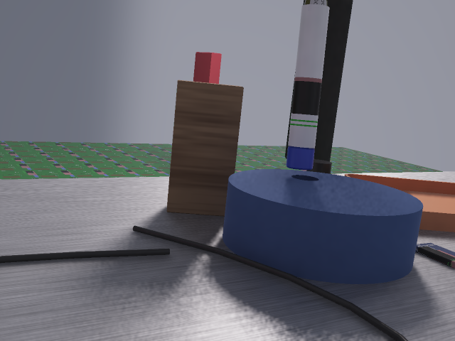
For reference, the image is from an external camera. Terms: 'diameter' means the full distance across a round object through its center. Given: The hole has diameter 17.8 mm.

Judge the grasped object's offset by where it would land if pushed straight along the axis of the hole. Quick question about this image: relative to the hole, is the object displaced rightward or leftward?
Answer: It's displaced leftward.
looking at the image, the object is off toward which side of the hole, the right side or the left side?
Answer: the left side
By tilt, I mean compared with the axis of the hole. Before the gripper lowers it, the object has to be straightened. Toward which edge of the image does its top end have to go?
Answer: Right
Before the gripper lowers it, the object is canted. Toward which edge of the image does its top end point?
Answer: Left
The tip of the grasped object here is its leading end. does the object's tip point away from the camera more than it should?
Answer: no
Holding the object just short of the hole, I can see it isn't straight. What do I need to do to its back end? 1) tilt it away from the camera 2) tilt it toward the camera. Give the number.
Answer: 2
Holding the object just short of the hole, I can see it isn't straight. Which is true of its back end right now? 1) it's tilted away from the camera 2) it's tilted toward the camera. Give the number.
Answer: 1
